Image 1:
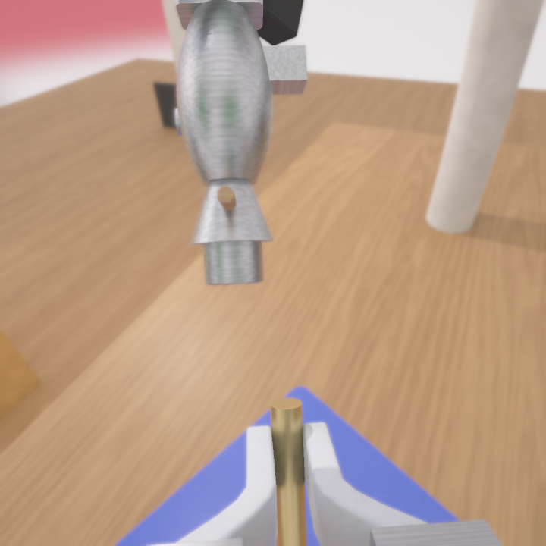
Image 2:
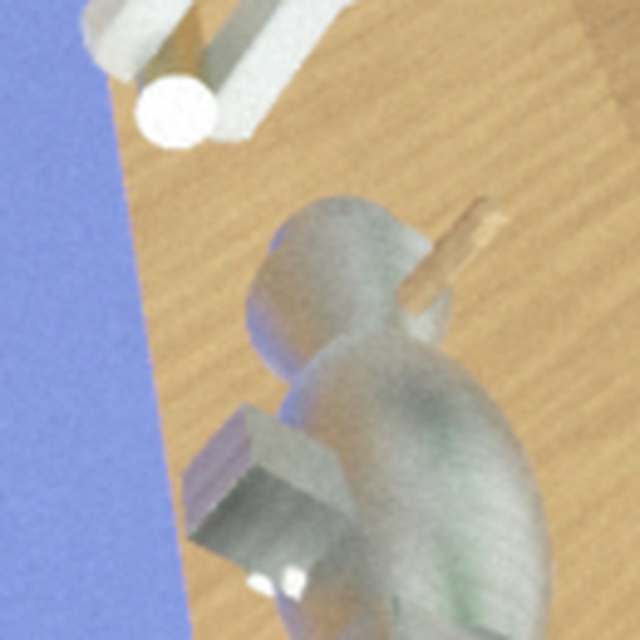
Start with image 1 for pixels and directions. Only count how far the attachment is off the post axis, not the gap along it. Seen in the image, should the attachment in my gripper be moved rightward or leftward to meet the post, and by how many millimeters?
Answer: Rightward, 10 mm
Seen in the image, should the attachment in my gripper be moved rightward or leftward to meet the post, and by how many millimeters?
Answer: Rightward, 10 mm
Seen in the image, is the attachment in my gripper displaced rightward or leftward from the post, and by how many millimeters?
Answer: Leftward, 10 mm
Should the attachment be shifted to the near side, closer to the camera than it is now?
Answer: No
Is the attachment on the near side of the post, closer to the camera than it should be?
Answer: Yes
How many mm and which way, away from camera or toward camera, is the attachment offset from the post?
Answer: 7 mm toward the camera.
